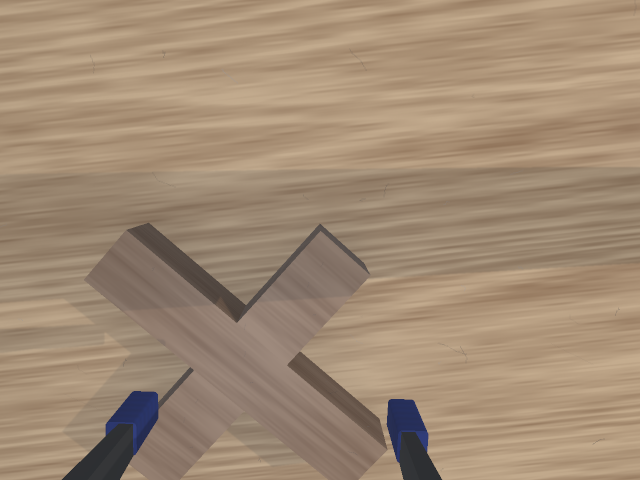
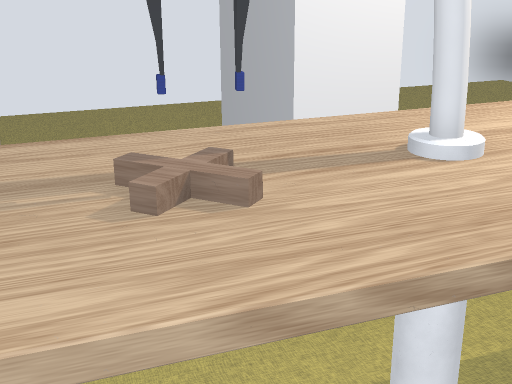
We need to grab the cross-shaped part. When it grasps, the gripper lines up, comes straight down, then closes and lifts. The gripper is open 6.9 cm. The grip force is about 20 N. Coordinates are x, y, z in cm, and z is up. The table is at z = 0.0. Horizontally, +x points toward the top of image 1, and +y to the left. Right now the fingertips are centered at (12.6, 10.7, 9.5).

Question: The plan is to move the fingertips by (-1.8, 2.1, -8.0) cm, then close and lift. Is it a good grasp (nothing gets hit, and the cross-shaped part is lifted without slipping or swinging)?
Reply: Yes.

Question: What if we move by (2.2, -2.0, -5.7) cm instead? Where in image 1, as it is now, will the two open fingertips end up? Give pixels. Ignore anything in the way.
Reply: (250, 288) and (415, 294)

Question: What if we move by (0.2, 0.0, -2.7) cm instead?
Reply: (183, 361) and (375, 367)

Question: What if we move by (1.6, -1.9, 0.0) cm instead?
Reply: (221, 355) and (453, 362)

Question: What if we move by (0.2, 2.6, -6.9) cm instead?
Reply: (150, 323) and (304, 328)
